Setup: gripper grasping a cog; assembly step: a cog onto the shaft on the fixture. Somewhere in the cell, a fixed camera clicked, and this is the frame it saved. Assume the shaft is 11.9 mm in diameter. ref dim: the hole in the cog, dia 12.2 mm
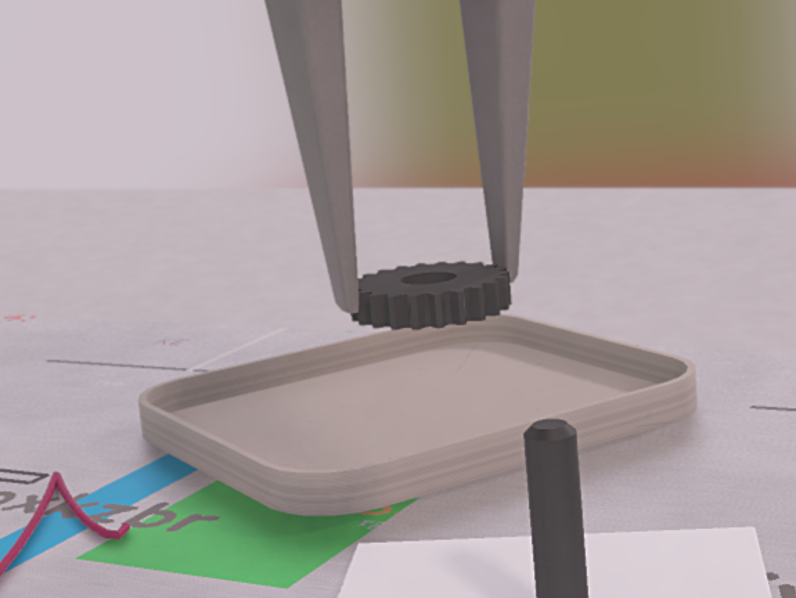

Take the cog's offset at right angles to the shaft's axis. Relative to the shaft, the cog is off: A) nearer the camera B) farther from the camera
A
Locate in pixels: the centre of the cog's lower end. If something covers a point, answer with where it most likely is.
[431, 310]
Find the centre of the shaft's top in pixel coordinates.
[549, 423]
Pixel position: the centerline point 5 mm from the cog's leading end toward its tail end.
[429, 287]
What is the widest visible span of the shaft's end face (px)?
35
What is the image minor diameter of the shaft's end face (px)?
10
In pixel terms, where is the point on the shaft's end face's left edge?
[531, 425]
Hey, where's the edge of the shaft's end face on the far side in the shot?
[548, 418]
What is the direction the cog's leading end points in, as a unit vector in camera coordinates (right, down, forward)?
[0.09, 0.98, 0.18]
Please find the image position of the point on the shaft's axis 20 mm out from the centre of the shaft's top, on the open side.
[542, 336]
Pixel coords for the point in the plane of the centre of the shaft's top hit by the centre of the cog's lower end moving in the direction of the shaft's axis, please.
[442, 442]
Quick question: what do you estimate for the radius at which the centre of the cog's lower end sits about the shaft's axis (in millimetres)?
25
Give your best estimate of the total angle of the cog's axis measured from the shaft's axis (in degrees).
0
